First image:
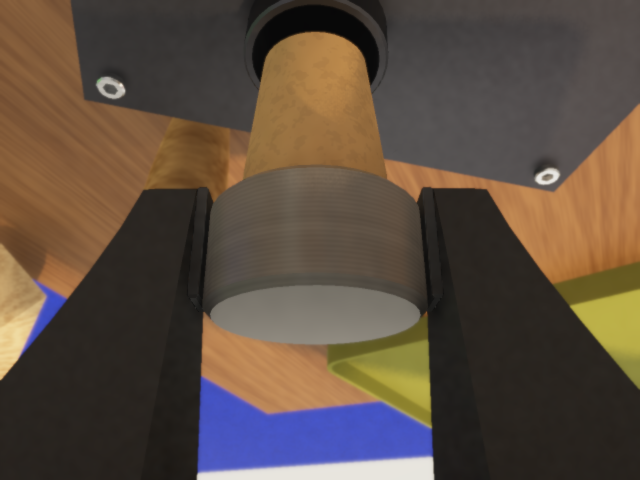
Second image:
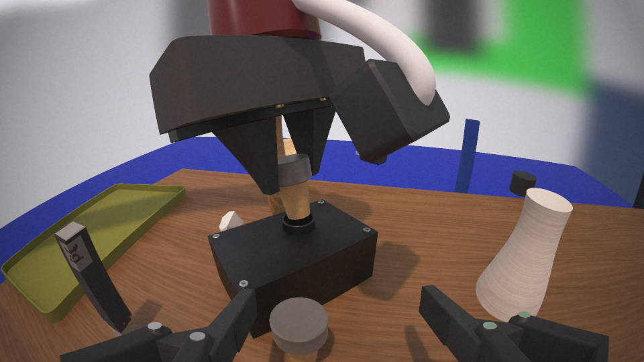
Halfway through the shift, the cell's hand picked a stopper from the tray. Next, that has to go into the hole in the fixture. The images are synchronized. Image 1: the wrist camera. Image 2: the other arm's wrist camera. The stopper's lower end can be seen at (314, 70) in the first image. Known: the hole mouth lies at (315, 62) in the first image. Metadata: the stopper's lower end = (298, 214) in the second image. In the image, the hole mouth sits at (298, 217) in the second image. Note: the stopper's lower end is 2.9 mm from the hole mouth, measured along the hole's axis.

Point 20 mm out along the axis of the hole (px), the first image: (310, 156)
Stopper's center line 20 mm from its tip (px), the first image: (315, 183)
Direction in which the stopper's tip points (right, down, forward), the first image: [0.00, -0.91, 0.42]
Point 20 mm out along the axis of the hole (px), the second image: (296, 191)
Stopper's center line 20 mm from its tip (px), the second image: (293, 187)
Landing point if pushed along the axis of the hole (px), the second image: (299, 218)
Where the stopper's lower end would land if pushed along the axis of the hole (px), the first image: (315, 58)

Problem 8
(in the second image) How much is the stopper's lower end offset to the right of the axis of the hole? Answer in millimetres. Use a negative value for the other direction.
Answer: +0.6

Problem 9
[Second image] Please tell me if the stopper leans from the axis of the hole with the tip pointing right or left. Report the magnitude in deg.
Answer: 8° right

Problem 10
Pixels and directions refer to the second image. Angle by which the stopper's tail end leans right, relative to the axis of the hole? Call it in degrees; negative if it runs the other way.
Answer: -8

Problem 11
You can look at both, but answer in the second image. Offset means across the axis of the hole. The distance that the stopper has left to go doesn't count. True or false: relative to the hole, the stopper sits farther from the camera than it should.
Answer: False

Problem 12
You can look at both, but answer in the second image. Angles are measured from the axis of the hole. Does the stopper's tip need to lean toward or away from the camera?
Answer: It needs to lean away from the camera.

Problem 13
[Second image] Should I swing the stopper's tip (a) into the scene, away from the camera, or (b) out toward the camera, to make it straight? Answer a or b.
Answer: a
